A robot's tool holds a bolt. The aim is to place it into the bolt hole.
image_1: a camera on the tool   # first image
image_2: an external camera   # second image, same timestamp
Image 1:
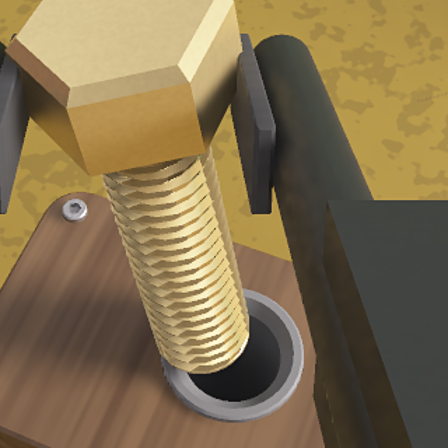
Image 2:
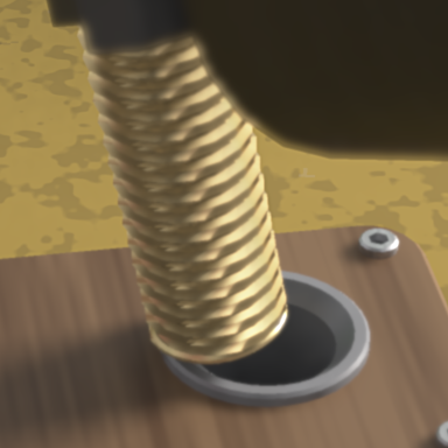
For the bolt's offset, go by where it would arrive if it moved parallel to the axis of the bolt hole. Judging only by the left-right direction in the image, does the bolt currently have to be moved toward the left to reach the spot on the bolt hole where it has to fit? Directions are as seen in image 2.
No

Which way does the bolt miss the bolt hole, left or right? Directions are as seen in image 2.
left

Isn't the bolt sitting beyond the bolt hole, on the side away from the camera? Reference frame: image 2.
No

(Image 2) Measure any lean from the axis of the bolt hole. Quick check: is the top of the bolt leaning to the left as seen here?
Yes.

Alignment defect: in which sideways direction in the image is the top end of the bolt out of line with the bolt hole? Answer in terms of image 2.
Left

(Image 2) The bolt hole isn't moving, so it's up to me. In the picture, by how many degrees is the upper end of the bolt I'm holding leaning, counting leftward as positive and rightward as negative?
11°
